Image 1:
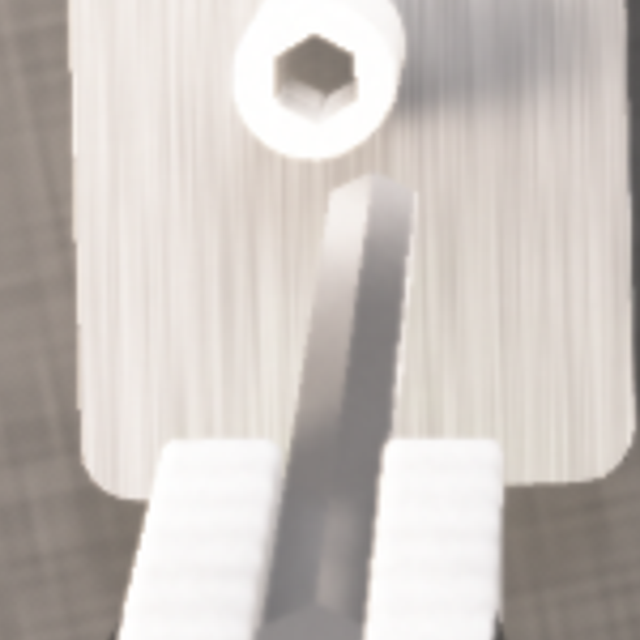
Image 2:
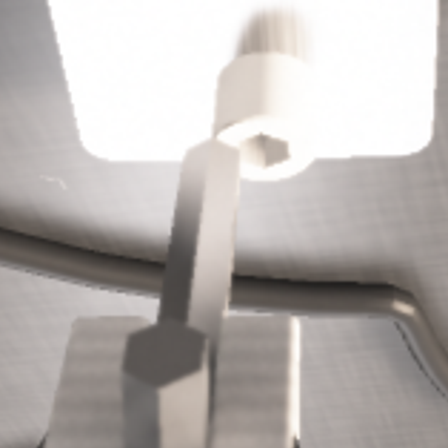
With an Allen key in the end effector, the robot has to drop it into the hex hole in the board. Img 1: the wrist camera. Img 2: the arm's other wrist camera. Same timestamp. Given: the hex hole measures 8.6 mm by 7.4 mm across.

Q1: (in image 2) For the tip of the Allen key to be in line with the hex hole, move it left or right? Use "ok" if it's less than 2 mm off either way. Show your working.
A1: Tip at (213, 160), hex hole at (262, 151)
Gap along the axis ≈ 7.4 mm
Pushed straight in, it lands at (217, 110)
Its miss has a component of 48.4 px left
Scale that way ≈ 7.44 px/mm
Offset = 48.4 / 7.44 = 6.5 mm
Answer: Right

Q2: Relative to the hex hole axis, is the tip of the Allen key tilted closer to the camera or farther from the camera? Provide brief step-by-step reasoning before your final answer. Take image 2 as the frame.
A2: If it were straight, the Allen key would be seen about 57° from end-on
It's seen about 38° from end-on
Its tail end leans 57 - 38 = 19° closer to the camera, so its tip points farther from the camera
Answer: Farther

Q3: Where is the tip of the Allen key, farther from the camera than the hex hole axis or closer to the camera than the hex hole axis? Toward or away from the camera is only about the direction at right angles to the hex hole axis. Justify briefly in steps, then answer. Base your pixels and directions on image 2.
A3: Image 2: tip at (213, 160), hex hole at (262, 151)
Image 1: tip at (373, 207), hex hole at (315, 79)
Let g be the gap along the axis, d the offset away from image 2's camera, and s the offset to the right in image 2
s ≈ -6.5 mm
In image 2 it looks 1.3 mm out along the axis: 0.83 g + 0.56 d + 0.01 s = 1.3
In image 1 it looks 8.1 mm out along the axis: 0.28 g - 0.92 d + 0.29 s = 8.1
Solving: g = 7.4 mm, d = -8.6 mm
Answer: Closer

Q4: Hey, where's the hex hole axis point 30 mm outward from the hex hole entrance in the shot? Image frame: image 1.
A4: (271, 187)

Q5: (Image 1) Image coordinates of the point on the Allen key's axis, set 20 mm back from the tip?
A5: (352, 376)

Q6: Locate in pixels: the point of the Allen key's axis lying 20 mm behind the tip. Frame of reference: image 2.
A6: (198, 273)

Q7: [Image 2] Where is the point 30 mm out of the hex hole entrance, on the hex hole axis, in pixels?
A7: (251, 372)

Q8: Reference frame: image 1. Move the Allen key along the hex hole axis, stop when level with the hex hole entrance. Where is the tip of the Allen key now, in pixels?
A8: (380, 180)

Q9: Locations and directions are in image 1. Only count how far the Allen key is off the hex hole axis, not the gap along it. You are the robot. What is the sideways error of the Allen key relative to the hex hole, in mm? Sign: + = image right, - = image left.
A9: +8.3 mm

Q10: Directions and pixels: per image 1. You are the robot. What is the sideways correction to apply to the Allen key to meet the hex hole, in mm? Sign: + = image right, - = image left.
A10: -8.3 mm
